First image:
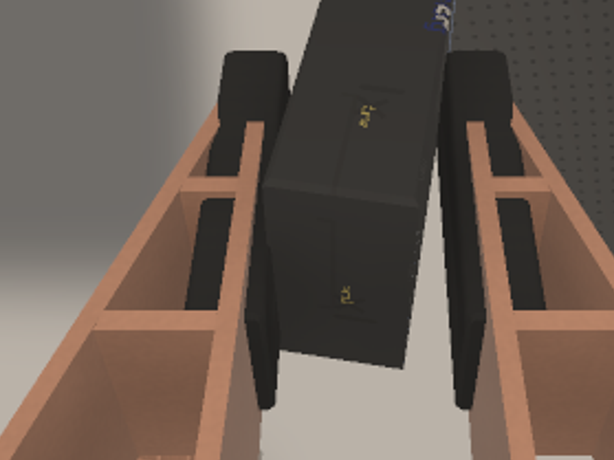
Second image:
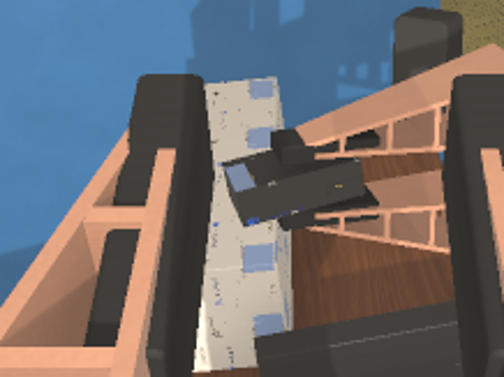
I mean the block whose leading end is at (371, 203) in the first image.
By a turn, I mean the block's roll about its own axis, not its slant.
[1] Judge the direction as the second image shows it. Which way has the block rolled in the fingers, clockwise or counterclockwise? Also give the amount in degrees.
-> Counterclockwise, 9 deg

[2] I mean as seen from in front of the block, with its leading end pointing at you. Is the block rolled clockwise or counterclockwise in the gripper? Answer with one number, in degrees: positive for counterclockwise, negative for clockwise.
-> 9

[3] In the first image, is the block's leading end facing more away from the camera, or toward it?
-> Away
